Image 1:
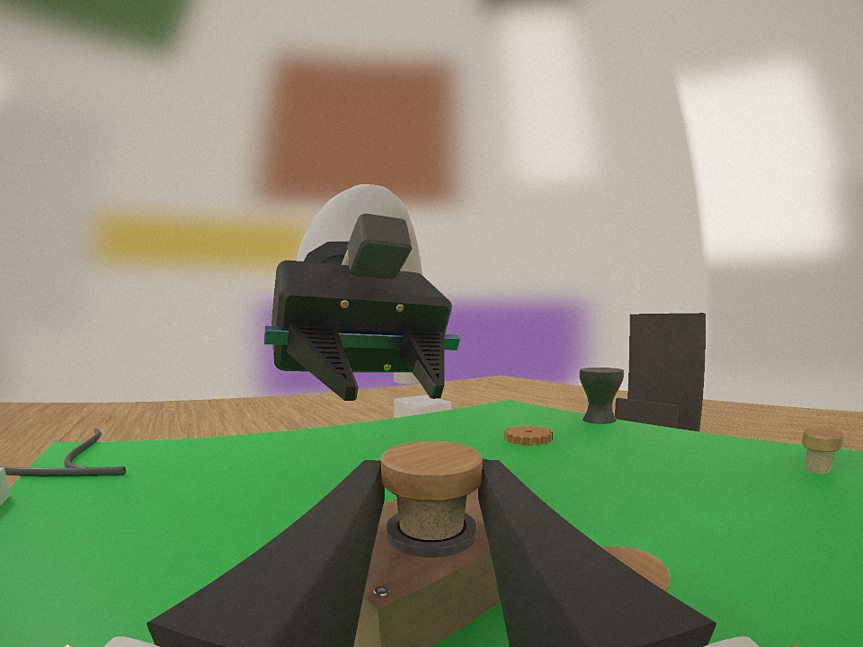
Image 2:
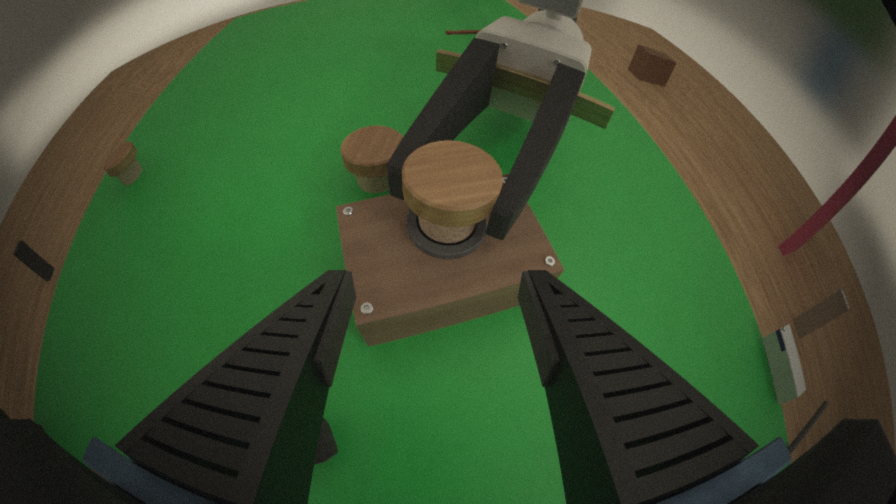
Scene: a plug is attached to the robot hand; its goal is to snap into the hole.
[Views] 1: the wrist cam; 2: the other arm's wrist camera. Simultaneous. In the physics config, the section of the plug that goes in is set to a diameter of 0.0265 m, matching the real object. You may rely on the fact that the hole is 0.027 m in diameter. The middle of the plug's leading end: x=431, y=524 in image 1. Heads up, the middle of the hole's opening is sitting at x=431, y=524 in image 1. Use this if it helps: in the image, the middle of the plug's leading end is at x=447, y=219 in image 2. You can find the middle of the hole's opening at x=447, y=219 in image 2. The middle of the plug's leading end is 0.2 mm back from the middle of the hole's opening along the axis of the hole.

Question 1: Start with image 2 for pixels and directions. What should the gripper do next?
It's lined up and straight, so slide it straight in.
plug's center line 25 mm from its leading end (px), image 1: x=431, y=466
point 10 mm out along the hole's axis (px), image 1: x=431, y=502
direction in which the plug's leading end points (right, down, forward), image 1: [0.00, 1.00, 0.00]
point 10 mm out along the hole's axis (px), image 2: x=448, y=204
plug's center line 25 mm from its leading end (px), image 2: x=452, y=178
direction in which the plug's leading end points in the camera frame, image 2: [-0.05, 0.52, 0.85]
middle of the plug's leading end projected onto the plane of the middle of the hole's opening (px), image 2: x=447, y=219
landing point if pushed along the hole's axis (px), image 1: x=431, y=524
